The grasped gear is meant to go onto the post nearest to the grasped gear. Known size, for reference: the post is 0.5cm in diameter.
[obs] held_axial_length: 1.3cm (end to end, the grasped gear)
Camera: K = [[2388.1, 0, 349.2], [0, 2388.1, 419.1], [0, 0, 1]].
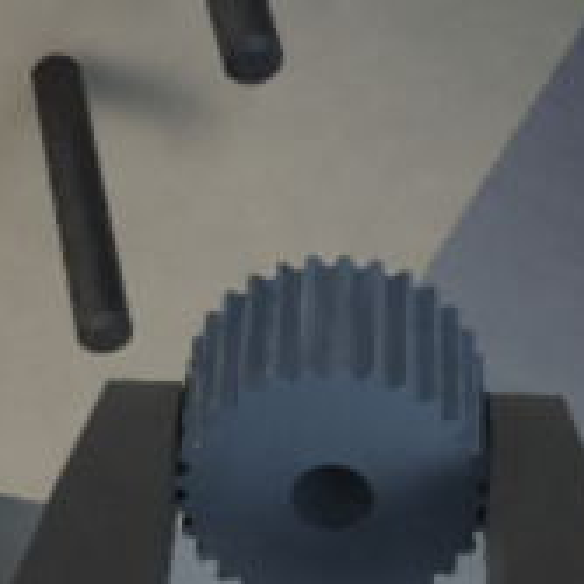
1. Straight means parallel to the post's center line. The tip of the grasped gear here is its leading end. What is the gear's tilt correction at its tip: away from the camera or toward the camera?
The tip needs 11° toward the camera.

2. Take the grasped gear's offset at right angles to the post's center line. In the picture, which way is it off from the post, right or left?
left

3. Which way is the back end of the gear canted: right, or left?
It's canted left.

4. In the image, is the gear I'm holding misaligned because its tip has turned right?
Yes

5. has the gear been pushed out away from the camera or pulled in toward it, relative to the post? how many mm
pushed out away from the camera, 1.3 mm

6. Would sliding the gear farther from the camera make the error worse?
Yes

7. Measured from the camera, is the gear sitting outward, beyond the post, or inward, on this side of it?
Outward
